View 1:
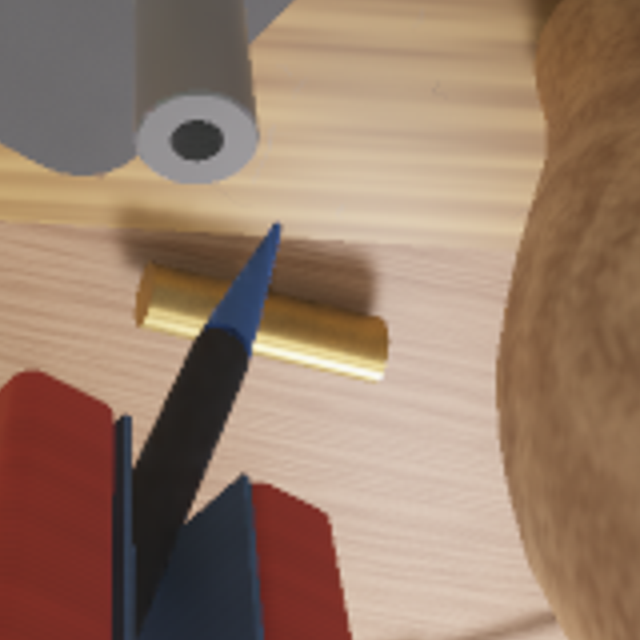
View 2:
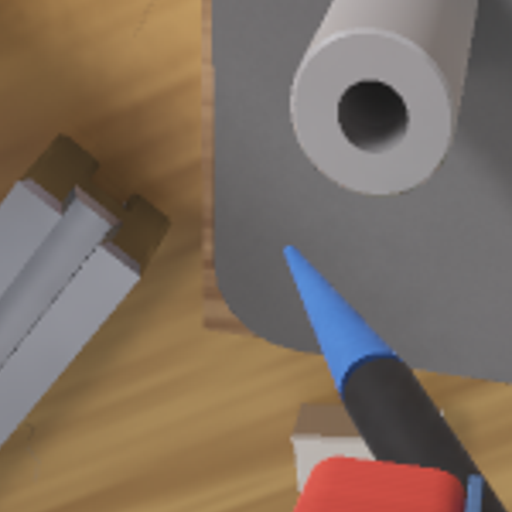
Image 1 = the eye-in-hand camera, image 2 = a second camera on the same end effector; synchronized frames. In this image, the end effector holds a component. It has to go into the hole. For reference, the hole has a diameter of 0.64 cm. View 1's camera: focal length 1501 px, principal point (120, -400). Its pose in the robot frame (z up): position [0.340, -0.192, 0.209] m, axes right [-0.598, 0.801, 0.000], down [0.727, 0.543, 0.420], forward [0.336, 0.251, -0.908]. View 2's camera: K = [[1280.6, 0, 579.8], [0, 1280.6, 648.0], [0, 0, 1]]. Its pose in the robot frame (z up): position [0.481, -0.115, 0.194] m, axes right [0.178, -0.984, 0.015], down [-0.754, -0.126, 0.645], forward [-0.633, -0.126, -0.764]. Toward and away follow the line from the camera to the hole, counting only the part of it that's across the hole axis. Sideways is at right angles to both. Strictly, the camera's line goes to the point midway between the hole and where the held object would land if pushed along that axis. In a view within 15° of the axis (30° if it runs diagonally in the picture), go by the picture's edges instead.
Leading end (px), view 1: (277, 226)
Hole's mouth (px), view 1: (197, 140)
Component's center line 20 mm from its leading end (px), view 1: (228, 338)
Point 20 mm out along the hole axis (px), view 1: (205, 281)
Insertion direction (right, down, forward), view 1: [0.00, -0.42, 0.91]
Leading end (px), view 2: (290, 251)
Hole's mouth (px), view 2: (373, 117)
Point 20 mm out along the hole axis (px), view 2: (345, 201)
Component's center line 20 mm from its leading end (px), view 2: (367, 373)
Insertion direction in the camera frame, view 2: [-0.01, -0.65, 0.76]
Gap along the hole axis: 15 mm
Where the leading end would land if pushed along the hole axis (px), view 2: (316, 184)
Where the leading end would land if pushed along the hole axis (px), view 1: (265, 123)
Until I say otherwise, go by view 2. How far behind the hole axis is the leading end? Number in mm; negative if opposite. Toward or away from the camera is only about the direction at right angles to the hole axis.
8
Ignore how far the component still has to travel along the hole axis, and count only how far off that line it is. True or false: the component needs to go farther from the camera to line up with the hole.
False
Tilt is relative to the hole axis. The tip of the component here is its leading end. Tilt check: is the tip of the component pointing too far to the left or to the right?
left
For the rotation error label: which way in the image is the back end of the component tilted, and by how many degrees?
Right, 24°
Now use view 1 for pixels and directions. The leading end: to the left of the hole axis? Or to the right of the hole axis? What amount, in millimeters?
8 mm right
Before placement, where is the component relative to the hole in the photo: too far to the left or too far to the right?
It's too far to the right.
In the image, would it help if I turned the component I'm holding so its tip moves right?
No
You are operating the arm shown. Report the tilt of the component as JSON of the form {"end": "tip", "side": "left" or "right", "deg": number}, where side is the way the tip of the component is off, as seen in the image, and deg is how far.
{"end": "tip", "side": "right", "deg": 18}
